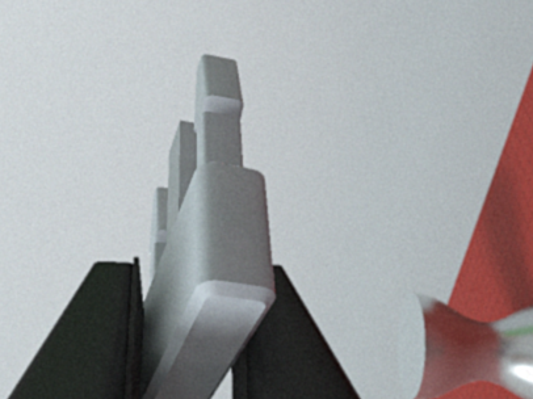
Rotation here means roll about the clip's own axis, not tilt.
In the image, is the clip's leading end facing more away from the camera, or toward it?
Away

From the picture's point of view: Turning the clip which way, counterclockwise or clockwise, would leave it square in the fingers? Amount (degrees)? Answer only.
Counterclockwise, 14°

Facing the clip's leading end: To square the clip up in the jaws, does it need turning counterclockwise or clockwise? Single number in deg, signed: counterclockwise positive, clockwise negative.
-14

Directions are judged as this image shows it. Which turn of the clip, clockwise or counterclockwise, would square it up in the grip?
Counterclockwise
